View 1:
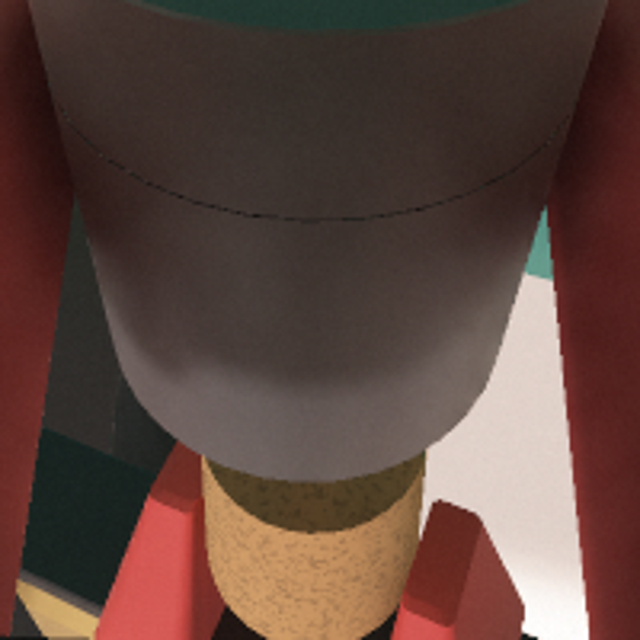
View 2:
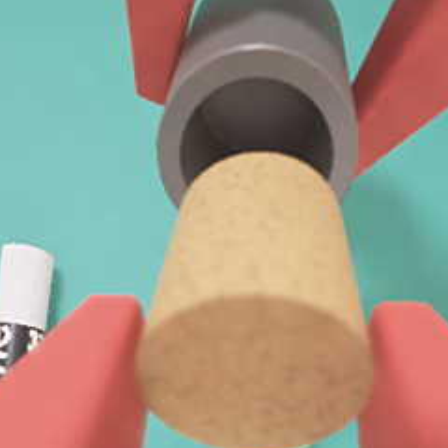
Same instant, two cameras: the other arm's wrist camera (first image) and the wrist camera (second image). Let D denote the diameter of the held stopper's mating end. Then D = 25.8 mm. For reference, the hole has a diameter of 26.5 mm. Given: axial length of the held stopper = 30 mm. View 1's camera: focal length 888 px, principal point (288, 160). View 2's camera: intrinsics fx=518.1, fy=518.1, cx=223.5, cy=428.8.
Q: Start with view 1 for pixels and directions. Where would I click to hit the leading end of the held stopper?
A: (314, 419)
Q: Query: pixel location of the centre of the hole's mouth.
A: (306, 298)
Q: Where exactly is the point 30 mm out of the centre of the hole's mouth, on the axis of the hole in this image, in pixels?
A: (302, 454)
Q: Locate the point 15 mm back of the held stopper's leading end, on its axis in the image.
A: (312, 483)
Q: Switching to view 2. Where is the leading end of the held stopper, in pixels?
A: (258, 235)
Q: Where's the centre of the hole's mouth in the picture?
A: (255, 164)
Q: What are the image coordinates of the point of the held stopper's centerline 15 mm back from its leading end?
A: (255, 302)
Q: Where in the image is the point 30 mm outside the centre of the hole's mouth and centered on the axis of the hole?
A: (246, 274)
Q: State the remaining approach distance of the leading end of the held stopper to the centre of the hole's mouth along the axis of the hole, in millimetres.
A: 20.9 mm
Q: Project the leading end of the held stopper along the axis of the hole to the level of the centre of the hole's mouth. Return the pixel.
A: (263, 163)
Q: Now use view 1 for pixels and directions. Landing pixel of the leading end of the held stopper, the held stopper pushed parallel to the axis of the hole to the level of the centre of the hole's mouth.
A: (319, 303)
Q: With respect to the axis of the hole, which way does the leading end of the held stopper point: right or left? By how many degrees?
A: 1 deg left
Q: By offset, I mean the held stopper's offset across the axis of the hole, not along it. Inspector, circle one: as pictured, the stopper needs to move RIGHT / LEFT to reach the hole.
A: Left
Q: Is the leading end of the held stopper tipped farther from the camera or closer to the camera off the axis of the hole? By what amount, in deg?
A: 0 deg
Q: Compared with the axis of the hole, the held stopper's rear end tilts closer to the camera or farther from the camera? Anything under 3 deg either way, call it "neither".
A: neither
